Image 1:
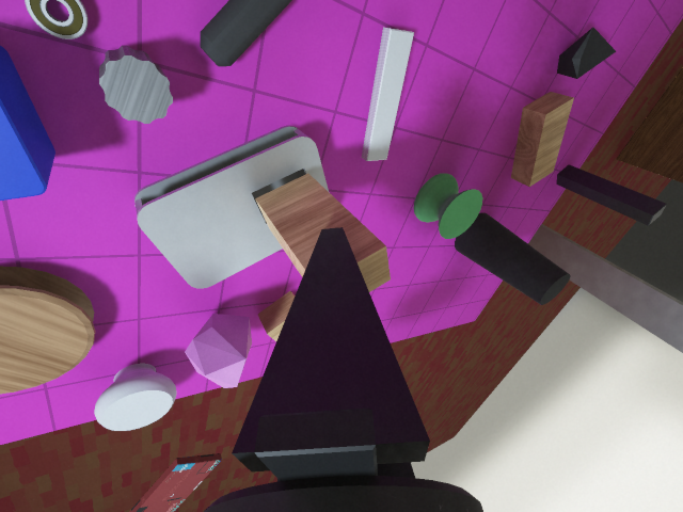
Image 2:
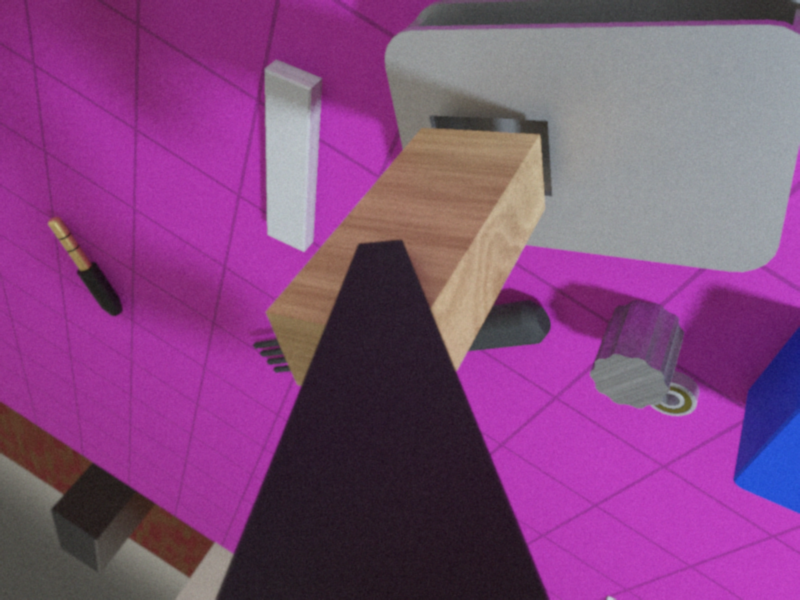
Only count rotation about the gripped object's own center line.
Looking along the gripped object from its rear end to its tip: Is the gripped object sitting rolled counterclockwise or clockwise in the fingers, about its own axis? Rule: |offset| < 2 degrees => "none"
Counterclockwise
